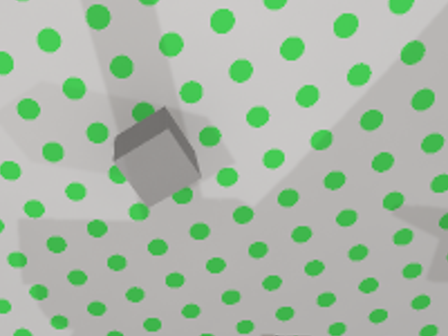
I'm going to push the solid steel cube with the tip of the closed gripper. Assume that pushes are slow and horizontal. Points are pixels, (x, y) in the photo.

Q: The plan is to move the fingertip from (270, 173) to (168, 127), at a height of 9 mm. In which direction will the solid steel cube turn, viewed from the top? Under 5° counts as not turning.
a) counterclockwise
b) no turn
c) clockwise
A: a
